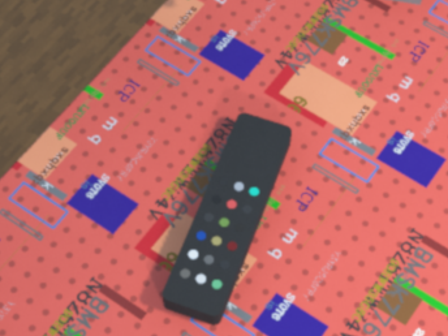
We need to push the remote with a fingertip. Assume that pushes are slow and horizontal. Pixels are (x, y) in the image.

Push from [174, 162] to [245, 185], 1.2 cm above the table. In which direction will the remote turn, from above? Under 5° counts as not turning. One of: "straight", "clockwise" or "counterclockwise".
clockwise
